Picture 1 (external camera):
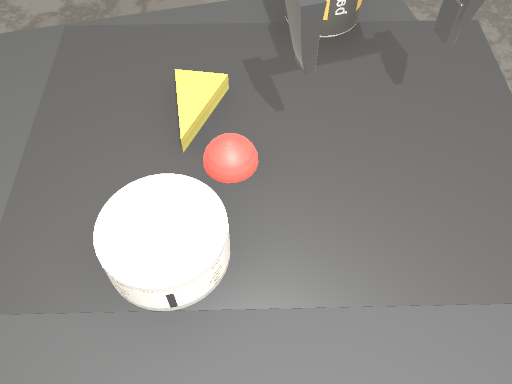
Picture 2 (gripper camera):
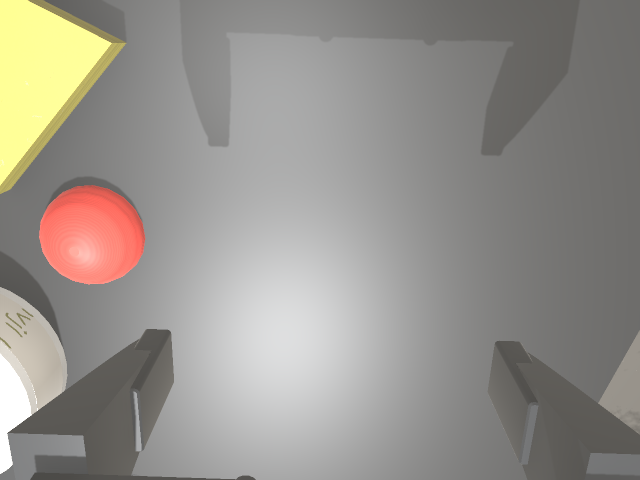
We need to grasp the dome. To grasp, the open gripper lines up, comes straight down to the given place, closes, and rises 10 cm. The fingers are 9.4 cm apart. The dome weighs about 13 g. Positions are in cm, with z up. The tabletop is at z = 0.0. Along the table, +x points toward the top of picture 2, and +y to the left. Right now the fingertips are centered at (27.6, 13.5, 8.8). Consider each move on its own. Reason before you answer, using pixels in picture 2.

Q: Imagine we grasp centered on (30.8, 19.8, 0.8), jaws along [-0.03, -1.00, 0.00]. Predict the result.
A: Open fingertips: (64, 185) and (293, 192)
Their height above the table: 0.8 cm
Way in: a finger hits the dome at (58, 209).
Answer: A finger hits the dome on the way in.

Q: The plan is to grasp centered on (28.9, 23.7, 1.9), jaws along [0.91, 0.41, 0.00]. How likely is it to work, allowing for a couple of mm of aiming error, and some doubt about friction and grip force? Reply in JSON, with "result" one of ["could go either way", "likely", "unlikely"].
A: Open fingertips: (14, 136) and (139, 337)
Their height above the table: 1.9 cm
Way in: clear.
The fingers overlap it by 0.3 cm from their tips.
They meet a corner or a slope.
That's too steep for friction to hold.
Answer: {"result": "unlikely"}
